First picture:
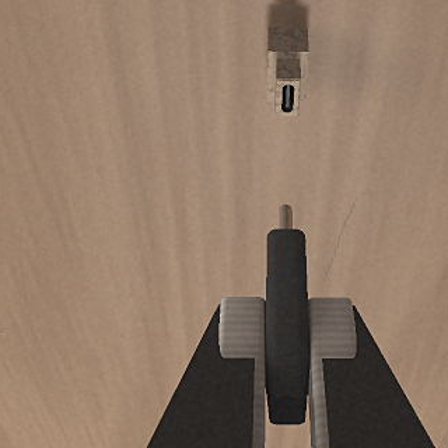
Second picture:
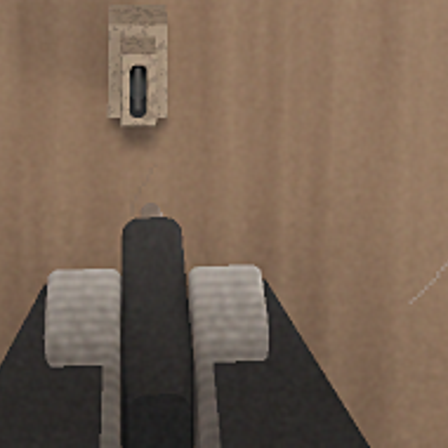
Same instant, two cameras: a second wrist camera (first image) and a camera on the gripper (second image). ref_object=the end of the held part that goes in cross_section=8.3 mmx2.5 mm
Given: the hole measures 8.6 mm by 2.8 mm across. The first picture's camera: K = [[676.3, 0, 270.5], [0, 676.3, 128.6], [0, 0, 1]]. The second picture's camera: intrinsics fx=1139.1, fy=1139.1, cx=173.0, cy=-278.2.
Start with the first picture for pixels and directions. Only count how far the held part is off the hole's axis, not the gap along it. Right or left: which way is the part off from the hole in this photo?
It's off to the left.

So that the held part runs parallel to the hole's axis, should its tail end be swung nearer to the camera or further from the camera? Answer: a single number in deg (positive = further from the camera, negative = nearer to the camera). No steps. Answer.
-1

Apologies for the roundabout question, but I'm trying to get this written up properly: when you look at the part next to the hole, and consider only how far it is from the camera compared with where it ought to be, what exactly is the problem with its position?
It's too close to the camera

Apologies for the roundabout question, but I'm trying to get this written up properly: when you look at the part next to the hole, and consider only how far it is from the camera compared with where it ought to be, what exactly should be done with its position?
Move it farther from the camera
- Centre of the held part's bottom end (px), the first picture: [285, 217]
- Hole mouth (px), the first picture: [287, 98]
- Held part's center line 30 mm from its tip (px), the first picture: [287, 366]
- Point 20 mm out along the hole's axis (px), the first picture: [289, 159]
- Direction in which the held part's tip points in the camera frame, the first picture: [0.00, -0.69, 0.72]
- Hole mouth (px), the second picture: [138, 91]
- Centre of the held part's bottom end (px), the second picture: [150, 234]
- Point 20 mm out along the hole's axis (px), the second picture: [139, 150]
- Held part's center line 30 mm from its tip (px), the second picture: [157, 394]
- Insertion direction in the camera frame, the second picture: [-0.04, -0.08, 1.00]
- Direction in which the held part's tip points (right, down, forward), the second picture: [-0.04, -0.06, 1.00]
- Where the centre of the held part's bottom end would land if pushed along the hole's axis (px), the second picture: [145, 105]
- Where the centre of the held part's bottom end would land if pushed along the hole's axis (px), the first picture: [283, 91]

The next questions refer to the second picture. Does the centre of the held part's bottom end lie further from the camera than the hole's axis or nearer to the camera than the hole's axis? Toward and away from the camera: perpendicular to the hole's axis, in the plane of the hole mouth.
Further

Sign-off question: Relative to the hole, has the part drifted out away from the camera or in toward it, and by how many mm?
Out away from the camera, 2.3 mm

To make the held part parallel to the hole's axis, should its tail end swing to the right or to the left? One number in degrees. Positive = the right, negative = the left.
0
